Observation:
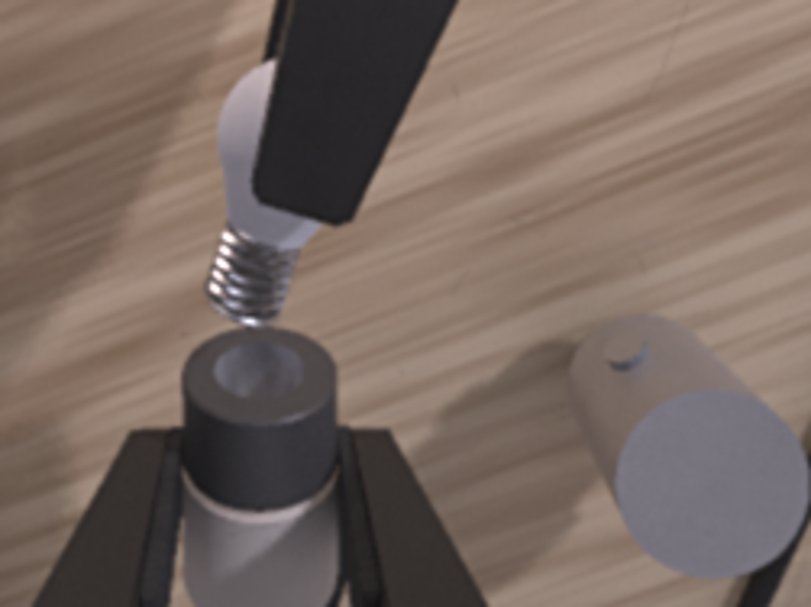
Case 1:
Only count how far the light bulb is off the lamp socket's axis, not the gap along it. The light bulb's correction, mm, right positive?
2.8 mm

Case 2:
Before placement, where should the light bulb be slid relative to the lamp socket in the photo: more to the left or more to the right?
It should be slid more to the right.

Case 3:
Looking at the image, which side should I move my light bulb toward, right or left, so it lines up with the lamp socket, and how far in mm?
Right, 2.8 mm

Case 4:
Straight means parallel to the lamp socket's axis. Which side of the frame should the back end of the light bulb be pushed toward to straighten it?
Left

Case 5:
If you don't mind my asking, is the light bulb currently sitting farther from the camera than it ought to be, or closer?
closer
